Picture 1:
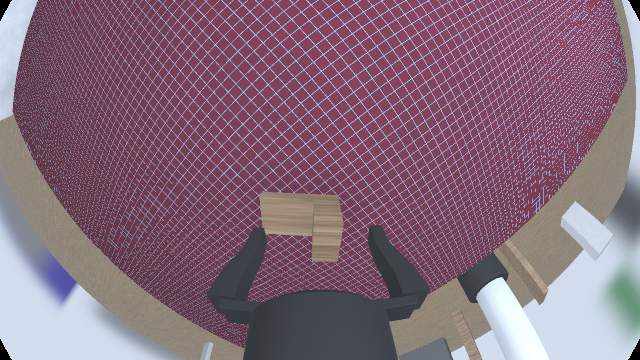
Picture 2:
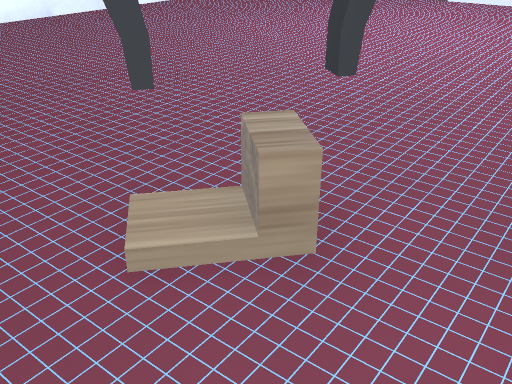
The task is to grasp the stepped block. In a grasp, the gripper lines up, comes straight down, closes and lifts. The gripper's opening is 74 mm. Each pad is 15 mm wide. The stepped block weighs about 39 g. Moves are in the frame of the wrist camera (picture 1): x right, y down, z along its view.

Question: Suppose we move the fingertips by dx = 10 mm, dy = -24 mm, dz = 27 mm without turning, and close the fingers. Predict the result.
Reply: The fingers miss it, and close on air.
